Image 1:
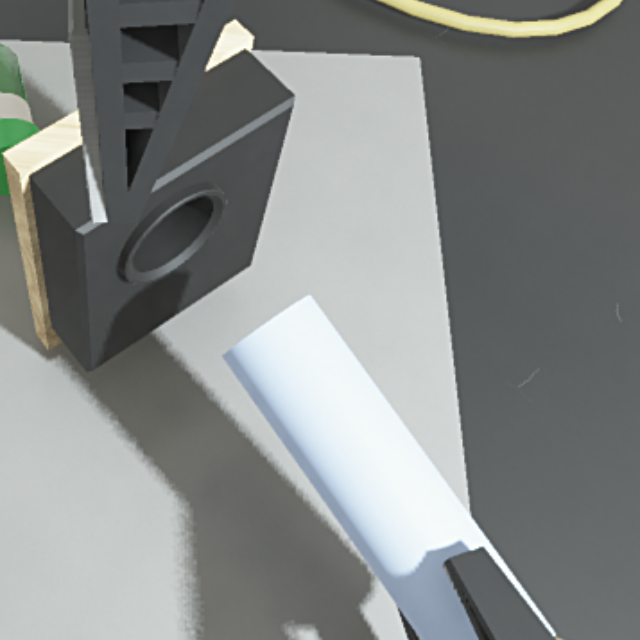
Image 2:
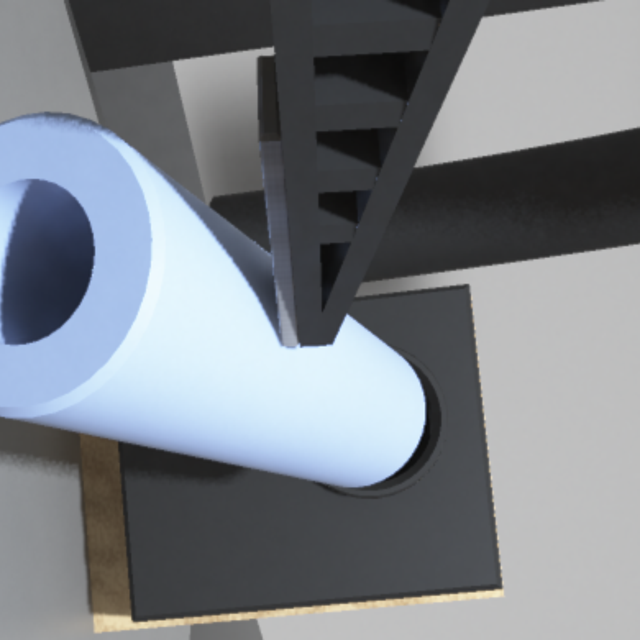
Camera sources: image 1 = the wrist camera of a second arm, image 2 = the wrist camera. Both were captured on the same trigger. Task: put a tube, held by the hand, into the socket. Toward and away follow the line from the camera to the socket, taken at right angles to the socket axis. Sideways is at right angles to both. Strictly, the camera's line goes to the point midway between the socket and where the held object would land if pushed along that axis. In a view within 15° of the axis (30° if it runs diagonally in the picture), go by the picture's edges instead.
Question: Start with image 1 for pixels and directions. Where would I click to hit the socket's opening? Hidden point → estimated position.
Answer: (177, 239)
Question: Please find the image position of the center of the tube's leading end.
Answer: (265, 326)
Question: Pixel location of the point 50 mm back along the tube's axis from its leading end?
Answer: (369, 471)
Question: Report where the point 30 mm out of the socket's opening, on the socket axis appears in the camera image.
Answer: (241, 311)
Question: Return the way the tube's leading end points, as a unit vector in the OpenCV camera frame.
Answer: [-0.56, -0.82, 0.11]
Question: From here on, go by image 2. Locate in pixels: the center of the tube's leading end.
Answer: (352, 413)
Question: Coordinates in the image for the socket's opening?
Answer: (369, 419)
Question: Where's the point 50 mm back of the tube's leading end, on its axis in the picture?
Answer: (261, 371)
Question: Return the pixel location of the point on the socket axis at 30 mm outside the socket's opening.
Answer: (366, 398)
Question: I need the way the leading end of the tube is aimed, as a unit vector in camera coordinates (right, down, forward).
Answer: [0.34, 0.06, 0.94]
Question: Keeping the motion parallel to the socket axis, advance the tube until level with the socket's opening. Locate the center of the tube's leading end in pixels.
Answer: (357, 436)
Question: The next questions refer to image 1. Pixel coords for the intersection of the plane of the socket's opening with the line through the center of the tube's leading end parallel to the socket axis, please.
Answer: (186, 238)
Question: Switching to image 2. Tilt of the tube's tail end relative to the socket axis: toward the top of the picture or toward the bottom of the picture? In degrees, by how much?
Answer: Down, 1°
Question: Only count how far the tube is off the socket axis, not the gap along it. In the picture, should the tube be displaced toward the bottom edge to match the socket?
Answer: No
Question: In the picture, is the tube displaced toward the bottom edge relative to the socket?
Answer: Yes
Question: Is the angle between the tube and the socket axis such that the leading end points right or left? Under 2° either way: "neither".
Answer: Right
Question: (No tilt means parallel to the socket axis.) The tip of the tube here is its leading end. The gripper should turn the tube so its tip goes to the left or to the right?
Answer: So the tip goes to the left.
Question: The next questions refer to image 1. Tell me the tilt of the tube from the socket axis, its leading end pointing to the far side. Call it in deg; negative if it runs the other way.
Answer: -13
